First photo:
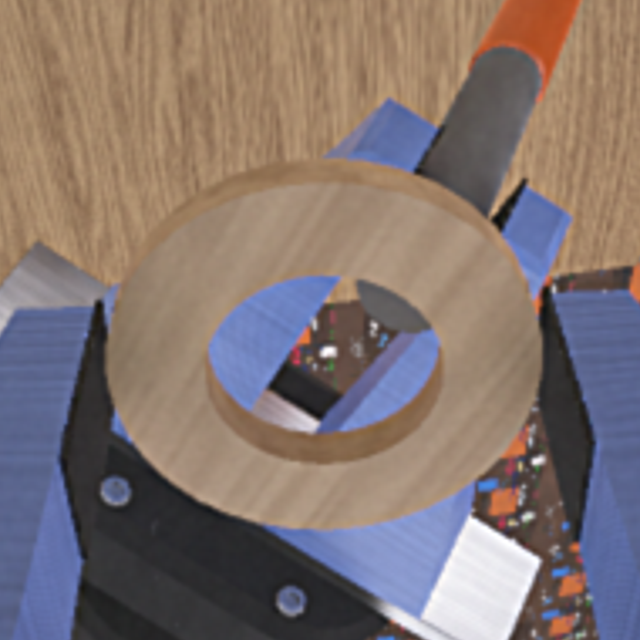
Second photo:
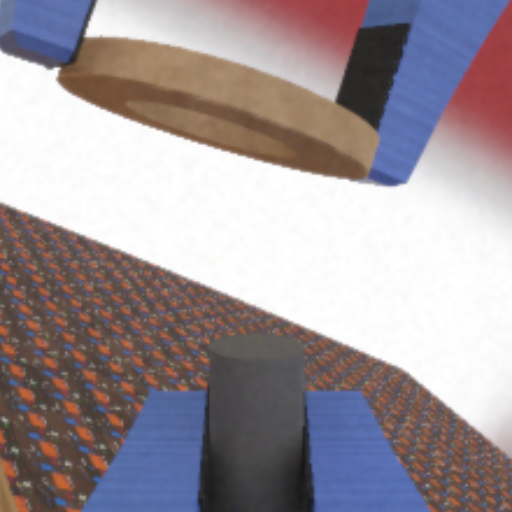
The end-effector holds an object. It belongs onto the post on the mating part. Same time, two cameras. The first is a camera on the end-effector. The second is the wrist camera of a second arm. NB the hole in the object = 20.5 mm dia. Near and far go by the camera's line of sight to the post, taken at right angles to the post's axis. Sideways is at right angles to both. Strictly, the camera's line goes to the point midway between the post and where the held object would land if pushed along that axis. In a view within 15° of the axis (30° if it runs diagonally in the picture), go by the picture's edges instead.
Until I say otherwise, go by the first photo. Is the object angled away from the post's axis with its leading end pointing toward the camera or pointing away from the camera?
away

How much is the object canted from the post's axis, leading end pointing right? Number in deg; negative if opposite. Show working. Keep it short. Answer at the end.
Leading end at [323, 344]
10 mm back along its center line: [326, 417]
If it were straight, that would be at [285, 414]
The difference has a component of 37.6 px right
At about 12.2 px/mm, that's 37.6 / 12.2 = 3.1 mm
Its rear end leans asin(3.1 / 10) = 18° that way, so its leading end points left
Answer: -18

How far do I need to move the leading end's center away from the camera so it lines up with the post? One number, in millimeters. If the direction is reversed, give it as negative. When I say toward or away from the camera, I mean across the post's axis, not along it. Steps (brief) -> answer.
The first photo: leading end at [323, 344], post at [403, 292]
The second photo: leading end at [211, 129], post at [257, 345]
Let g be the gap along the axis, d the offset away from the first photo's camera, and s the offset to the right in the first photo
s ≈ -4.5 mm
In the first photo it looks 7.3 mm out along the axis: 0.6 g + 0.8 d + 0.02 s = 7.3
In the second photo it looks 24.9 mm out along the axis: 0.96 g - 0.27 d + 0.03 s = 24.9
Solving: g = 23.7 mm, d = -8.5 mm
Answer: 8.5
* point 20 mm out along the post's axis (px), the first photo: [347, 405]
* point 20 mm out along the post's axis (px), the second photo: [258, 164]
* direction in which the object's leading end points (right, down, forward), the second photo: [-0.30, 0.94, 0.16]
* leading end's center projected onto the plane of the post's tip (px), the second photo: [211, 327]
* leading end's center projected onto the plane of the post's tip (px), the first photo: [395, 213]

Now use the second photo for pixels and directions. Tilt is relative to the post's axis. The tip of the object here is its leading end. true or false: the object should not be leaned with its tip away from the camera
false
